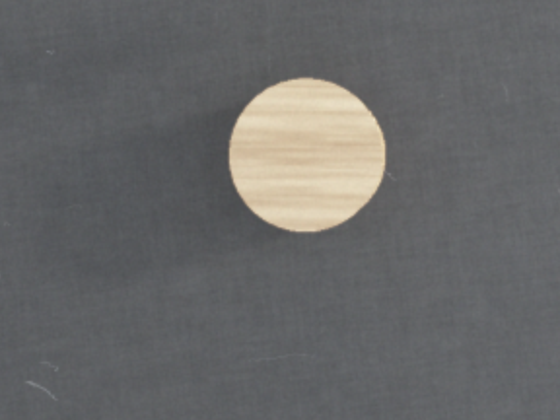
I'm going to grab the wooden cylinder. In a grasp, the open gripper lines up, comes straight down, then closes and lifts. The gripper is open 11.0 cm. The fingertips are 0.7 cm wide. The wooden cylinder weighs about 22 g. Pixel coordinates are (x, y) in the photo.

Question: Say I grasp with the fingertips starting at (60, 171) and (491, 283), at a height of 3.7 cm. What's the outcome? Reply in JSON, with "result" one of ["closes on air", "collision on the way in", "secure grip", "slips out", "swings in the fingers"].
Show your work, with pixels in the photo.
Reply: Way in: clear.
Between the pads: nothing. They close 0.5 cm short of it.
Answer: {"result": "closes on air"}
